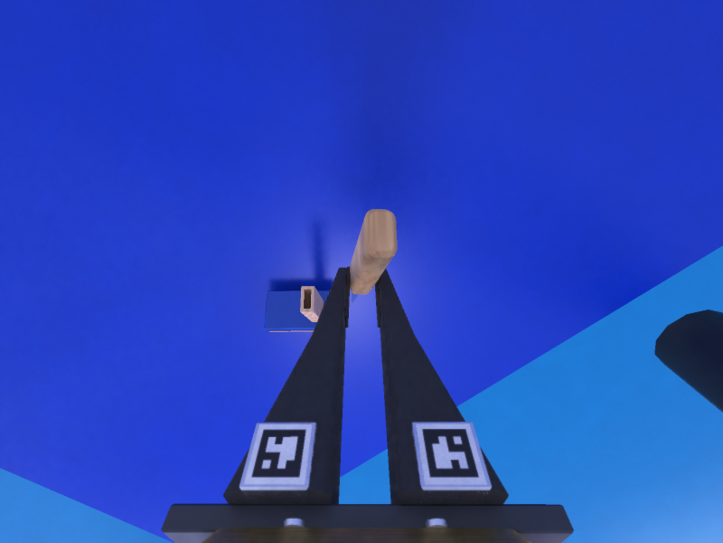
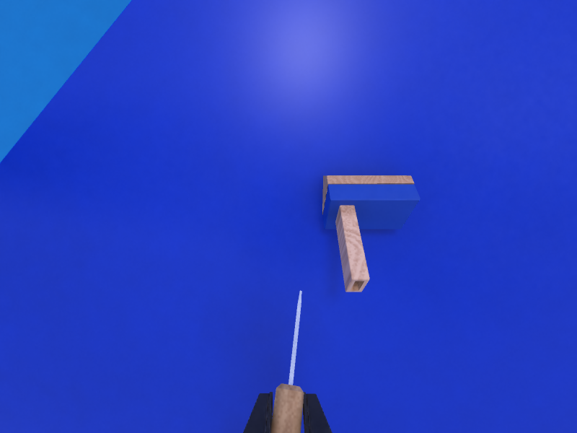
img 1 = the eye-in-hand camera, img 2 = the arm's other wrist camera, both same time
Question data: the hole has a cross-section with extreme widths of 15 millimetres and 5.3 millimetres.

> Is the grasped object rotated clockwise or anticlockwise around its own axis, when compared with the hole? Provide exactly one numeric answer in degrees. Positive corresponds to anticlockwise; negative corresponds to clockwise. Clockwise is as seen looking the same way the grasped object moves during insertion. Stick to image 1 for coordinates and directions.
0
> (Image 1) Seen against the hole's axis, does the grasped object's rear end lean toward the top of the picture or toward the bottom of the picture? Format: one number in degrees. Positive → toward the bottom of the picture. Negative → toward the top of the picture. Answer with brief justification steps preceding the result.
Leading end at [352, 295]
50 mm back along its center line: [361, 276]
If it were straight, that would be at [349, 277]
The difference has a component of 1.0 px toward the top of the picture
At about 1.65 px/mm, that's 1.0 / 1.65 = 0.6 mm
Its rear end leans asin(0.6 / 50) = 1° that way, so its leading end points toward the bottom of the picture
=> -1
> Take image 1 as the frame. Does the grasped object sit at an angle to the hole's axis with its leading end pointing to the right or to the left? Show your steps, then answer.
Leading end at [352, 295]
50 mm back along its center line: [361, 276]
If it were straight, that would be at [349, 277]
The difference has a component of 11.7 px to the right
At about 1.71 px/mm, that's 11.7 / 1.71 = 6.8 mm
Its rear end leans asin(6.8 / 50) = 8° that way, so its leading end points to the left
=> Left
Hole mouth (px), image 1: [307, 298]
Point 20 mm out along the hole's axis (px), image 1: [302, 292]
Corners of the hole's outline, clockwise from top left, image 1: [304, 289], [311, 289], [310, 308], [303, 308]
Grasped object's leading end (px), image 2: [300, 294]
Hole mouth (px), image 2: [357, 286]
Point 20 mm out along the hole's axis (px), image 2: [363, 321]
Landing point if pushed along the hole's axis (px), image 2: [300, 286]
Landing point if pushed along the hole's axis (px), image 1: [352, 296]
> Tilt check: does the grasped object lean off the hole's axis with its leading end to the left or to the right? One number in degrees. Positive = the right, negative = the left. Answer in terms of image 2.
8
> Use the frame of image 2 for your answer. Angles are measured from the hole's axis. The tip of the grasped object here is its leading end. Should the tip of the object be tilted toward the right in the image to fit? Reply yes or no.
no
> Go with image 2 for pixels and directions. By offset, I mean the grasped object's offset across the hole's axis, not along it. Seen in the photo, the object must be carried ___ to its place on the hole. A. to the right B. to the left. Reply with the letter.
A
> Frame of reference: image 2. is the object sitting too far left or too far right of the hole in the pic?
too far left
